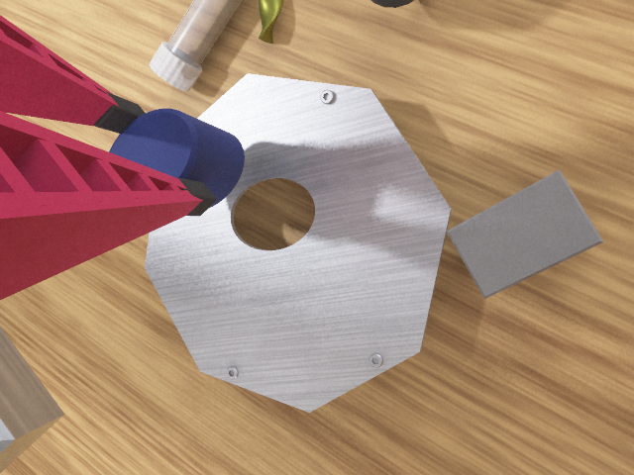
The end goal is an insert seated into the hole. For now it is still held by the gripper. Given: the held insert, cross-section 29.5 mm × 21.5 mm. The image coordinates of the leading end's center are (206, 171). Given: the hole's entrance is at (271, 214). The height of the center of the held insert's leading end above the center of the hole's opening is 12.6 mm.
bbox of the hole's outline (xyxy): [230, 177, 315, 250]
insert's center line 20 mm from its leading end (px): (177, 165)
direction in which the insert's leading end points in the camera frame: [0.22, -0.02, 0.97]
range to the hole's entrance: 18.2 cm
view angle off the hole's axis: 28 deg
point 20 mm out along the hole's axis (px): (239, 216)
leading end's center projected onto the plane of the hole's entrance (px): (227, 173)
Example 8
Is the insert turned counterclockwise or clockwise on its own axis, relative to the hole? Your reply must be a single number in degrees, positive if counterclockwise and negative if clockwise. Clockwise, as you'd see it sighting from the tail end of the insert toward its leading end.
+31
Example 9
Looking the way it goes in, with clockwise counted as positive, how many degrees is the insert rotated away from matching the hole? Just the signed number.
-31
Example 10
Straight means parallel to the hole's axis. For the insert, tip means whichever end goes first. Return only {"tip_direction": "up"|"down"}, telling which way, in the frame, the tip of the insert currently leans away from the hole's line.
{"tip_direction": "down"}
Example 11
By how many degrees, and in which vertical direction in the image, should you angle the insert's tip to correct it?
3° up
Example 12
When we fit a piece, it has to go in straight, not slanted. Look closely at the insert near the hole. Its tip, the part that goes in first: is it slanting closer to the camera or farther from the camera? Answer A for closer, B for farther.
B
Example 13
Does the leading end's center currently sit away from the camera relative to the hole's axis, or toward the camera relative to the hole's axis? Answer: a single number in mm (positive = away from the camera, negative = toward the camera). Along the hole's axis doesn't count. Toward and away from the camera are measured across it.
+16.7
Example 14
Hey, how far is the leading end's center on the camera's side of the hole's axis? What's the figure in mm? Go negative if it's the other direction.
-16.7
